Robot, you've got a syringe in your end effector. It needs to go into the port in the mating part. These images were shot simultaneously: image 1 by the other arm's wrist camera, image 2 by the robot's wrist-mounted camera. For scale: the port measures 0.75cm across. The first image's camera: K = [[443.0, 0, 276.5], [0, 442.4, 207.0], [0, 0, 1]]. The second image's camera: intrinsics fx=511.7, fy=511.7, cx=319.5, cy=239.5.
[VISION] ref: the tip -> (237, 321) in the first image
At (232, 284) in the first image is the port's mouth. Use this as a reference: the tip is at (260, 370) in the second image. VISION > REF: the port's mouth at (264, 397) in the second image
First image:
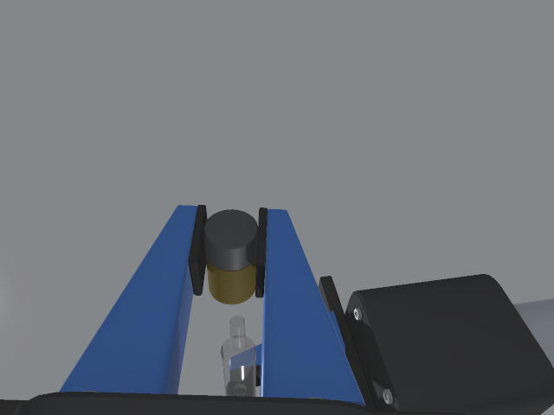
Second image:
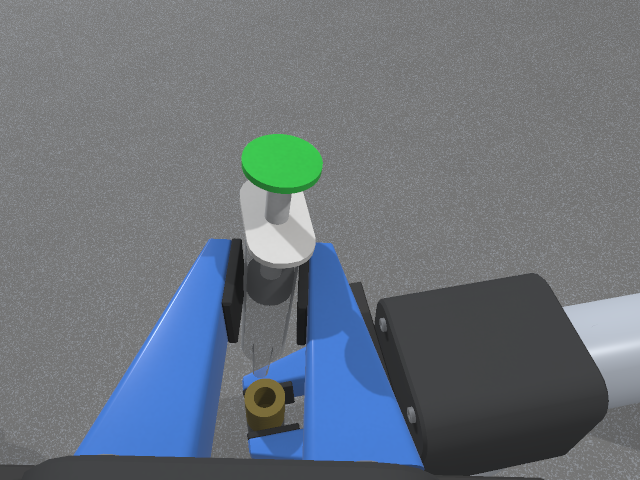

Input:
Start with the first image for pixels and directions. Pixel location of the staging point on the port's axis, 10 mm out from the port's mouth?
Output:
(233, 304)

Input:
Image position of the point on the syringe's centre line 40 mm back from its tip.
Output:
(239, 384)

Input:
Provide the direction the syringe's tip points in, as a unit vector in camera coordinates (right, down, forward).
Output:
[0.03, -0.77, -0.64]

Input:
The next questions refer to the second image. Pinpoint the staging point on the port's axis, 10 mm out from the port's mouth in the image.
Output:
(264, 383)

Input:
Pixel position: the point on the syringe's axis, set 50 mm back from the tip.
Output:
(270, 272)

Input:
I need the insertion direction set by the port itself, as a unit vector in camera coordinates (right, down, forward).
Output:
[-0.06, 0.66, 0.75]

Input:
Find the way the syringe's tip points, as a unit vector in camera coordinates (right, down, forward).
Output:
[-0.14, 0.65, 0.75]

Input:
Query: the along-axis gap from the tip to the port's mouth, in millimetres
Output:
21.5 mm

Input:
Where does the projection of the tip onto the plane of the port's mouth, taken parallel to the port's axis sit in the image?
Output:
(261, 400)

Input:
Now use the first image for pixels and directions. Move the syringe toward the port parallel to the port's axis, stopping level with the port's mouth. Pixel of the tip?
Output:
(236, 281)

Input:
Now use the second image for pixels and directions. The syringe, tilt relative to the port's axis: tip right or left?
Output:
left

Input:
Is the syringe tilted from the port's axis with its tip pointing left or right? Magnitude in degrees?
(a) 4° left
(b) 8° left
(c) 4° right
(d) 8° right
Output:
a

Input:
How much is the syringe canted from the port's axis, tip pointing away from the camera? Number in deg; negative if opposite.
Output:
1

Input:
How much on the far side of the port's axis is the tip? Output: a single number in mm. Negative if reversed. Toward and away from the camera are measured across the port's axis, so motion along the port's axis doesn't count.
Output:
-1.2

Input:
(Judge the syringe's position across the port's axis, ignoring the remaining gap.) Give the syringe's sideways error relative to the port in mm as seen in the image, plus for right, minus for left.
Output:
-1.1 mm

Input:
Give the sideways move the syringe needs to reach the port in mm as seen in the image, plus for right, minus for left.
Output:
+1.1 mm
